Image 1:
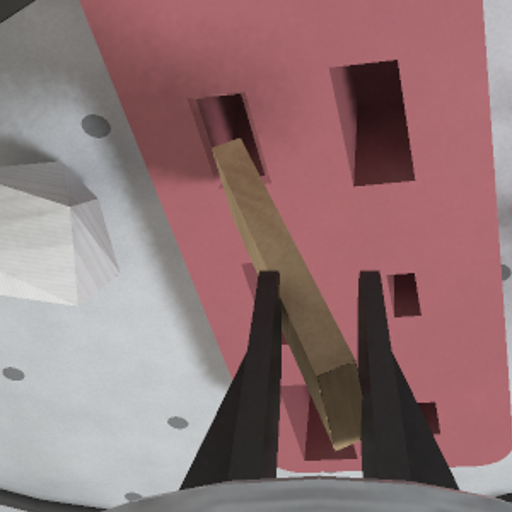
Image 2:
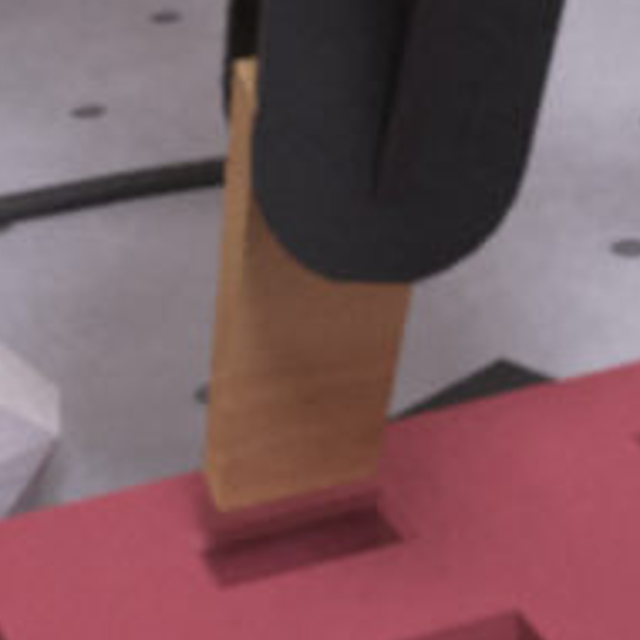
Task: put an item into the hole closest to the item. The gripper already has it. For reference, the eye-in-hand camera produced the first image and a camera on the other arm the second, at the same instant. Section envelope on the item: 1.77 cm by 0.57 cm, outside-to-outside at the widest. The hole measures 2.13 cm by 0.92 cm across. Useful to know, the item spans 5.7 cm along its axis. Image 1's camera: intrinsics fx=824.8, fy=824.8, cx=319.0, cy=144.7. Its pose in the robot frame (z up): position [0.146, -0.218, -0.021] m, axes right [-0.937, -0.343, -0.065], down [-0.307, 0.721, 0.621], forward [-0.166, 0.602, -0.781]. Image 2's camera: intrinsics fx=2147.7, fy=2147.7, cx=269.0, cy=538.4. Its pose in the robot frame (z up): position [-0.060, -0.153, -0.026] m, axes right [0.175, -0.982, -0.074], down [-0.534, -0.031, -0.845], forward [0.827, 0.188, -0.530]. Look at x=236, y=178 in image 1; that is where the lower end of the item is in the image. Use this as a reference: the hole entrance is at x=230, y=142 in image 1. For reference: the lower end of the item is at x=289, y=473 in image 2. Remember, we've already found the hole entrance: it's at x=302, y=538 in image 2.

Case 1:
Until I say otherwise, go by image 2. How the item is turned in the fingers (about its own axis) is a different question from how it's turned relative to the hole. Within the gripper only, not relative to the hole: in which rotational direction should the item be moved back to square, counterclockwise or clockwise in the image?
Clockwise

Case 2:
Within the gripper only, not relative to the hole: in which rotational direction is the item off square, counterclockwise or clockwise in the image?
Counterclockwise

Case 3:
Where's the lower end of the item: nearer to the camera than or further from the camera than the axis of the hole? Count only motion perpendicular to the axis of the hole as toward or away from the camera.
nearer

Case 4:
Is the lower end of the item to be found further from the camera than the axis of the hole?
no

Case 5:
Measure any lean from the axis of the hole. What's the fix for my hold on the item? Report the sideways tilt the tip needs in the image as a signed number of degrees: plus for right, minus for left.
7°

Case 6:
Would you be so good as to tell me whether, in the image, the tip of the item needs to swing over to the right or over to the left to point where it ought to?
It needs to swing 7° over to the right.

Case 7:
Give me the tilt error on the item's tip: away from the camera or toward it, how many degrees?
Away from the camera, 23°

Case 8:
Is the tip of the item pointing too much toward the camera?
No

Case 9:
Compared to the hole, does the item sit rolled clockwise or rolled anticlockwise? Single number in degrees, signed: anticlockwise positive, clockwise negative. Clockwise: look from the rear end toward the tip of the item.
-2
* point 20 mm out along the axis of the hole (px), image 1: x=214, y=209
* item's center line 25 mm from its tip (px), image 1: x=275, y=260
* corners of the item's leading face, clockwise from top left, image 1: x=211, y=147, x=240, y=137, x=258, y=207, x=232, y=217
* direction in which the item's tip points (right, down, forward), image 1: [-0.34, -0.53, 0.78]
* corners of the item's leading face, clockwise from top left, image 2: x=202, y=471, x=358, y=435, x=376, y=476, x=219, y=513
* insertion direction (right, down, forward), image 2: [0.07, 0.85, 0.53]
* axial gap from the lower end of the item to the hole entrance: 9.8 mm
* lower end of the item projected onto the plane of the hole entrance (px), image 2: x=296, y=551
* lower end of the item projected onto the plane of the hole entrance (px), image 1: x=243, y=147

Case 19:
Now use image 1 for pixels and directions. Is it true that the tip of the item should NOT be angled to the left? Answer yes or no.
yes

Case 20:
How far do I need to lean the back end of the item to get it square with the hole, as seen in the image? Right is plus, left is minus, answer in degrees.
-22°

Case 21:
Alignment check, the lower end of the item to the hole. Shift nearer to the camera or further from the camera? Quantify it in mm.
nearer, 0.5 mm

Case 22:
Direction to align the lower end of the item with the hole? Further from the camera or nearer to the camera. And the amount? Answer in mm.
nearer, 0.5 mm
